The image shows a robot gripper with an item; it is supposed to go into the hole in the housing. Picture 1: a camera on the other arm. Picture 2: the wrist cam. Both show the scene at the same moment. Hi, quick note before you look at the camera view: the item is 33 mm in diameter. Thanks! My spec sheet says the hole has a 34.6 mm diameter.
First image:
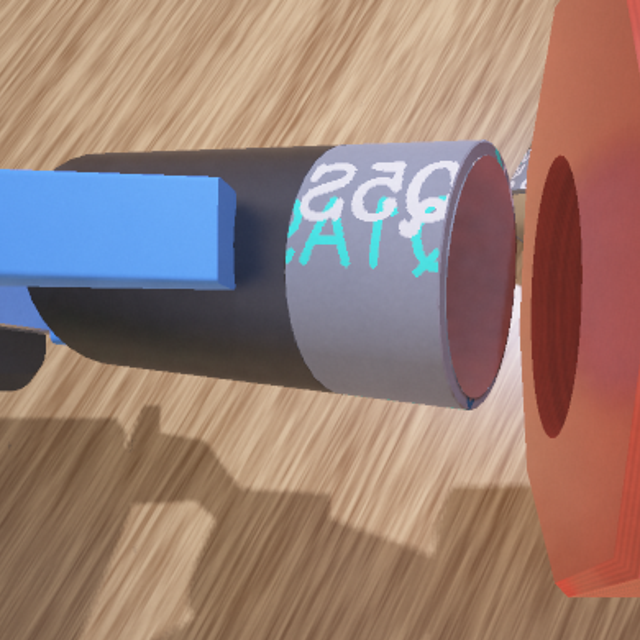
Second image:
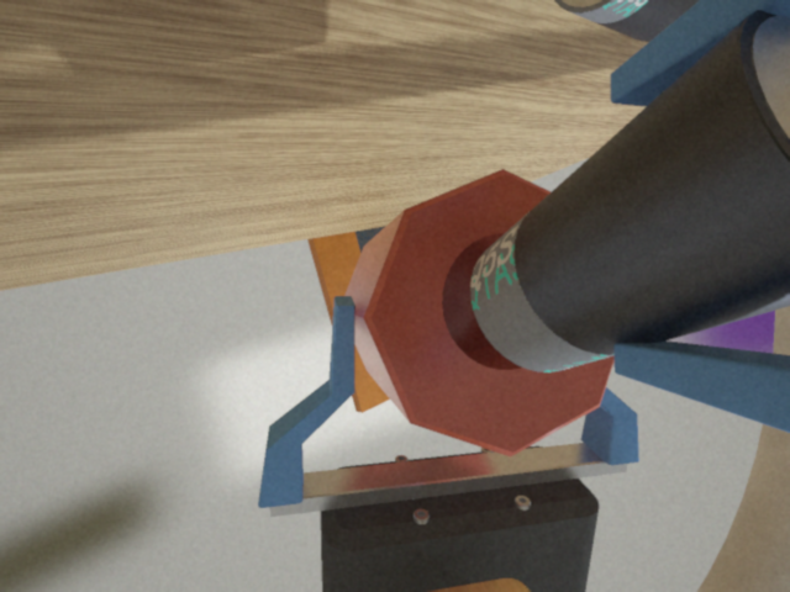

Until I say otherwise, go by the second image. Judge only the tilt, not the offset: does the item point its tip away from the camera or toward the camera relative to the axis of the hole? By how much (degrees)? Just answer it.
toward, 6°
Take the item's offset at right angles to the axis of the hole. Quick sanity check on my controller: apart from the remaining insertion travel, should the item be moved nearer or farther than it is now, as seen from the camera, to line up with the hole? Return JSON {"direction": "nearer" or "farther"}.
{"direction": "nearer"}
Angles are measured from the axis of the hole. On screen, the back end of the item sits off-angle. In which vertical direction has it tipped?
Up
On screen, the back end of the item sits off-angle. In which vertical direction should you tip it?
Down
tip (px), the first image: (486, 281)
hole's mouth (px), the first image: (550, 302)
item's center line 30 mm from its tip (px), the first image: (286, 271)
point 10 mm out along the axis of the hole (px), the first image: (471, 302)
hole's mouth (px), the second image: (508, 301)
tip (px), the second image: (534, 302)
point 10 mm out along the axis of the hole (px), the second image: (528, 301)
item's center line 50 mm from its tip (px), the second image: (755, 179)
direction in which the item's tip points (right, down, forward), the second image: [-0.29, 0.34, 0.89]
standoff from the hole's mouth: 8.1 mm
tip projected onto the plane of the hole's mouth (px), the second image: (517, 301)
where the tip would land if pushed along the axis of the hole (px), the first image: (550, 281)
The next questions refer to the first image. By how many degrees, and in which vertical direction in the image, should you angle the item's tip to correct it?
3° up
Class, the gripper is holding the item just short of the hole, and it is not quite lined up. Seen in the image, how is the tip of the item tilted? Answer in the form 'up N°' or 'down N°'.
down 3°
